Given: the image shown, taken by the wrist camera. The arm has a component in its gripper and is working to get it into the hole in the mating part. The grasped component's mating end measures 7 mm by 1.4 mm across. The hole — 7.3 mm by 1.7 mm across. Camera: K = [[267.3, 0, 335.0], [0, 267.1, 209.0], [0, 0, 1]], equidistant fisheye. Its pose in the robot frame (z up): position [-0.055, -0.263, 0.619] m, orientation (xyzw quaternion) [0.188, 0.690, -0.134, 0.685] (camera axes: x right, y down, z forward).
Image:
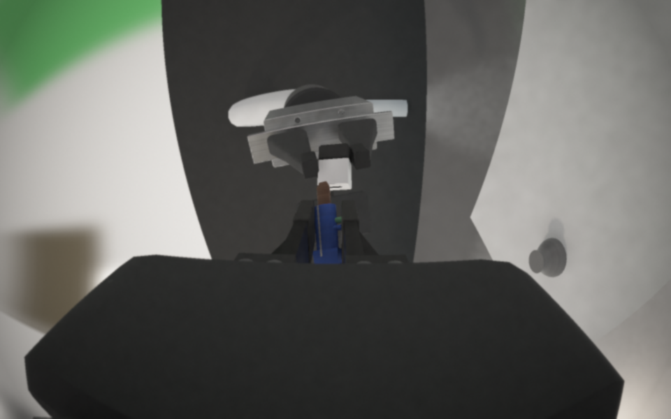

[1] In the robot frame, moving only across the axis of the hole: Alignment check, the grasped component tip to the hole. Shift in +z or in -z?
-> -z
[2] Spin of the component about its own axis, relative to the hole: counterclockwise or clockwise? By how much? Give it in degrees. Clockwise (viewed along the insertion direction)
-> Can't tell exactly from this view: probably between 16° clockwise and 18° counterclockwise. I'd look again from closer, or from another side.
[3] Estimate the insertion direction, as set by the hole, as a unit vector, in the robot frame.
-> [-0.24, -0.97, -0.08]
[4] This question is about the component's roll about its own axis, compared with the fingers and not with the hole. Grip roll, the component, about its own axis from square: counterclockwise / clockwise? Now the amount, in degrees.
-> Unclear from this view: somewhere between 15° counterclockwise and 49° counterclockwise. I'd look again from closer, or from another side.
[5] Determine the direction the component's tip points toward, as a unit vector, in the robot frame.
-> [-0.16, -0.99, 0.01]
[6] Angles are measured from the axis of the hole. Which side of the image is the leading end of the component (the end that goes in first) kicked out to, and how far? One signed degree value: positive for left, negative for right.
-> 5°
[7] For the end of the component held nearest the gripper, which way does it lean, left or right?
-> right
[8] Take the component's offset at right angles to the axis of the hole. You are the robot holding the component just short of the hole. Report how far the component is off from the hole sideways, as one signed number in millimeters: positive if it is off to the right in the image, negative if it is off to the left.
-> -6.4 mm
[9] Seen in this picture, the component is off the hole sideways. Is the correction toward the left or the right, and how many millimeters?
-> Toward the right, 6.4 mm
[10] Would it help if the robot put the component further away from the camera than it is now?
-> Yes
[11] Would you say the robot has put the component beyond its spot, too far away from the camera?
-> No
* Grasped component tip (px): (322, 182)
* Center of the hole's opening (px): (334, 187)
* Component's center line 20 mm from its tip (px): (325, 220)
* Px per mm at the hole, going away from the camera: 0.6
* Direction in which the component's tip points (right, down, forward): [-0.08, -0.95, 0.30]
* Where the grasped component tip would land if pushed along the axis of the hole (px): (322, 181)
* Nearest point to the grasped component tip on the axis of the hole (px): (334, 187)
